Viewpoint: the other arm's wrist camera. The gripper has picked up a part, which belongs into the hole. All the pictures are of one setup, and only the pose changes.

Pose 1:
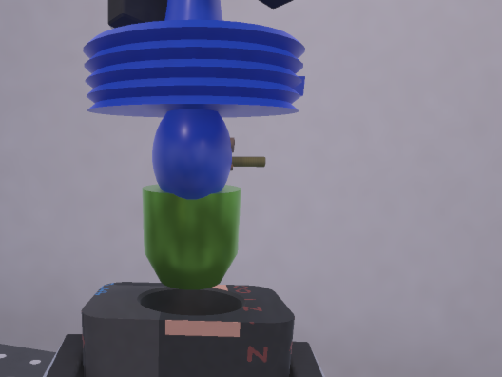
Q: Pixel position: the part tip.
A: [190, 279]
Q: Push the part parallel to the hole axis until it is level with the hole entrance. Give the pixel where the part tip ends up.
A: [189, 299]

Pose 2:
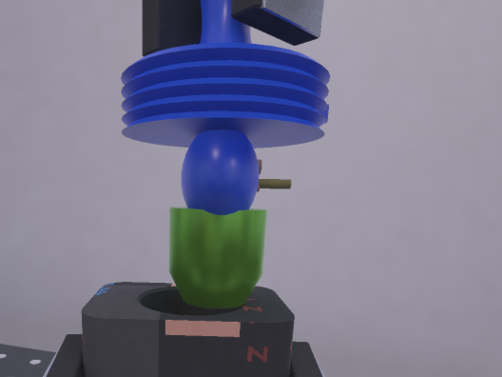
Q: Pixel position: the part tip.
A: [214, 300]
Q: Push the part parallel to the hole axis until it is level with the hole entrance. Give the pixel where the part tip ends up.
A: [213, 302]

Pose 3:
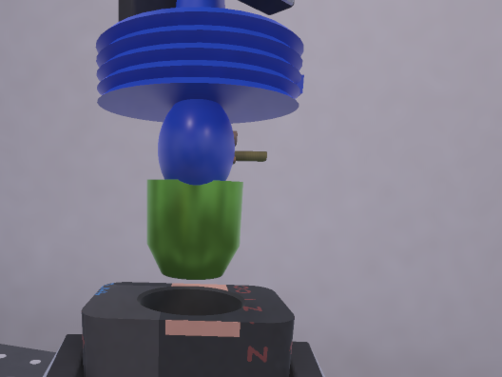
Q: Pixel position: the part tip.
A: [192, 273]
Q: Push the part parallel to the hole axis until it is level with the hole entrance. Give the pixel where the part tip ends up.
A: [191, 298]
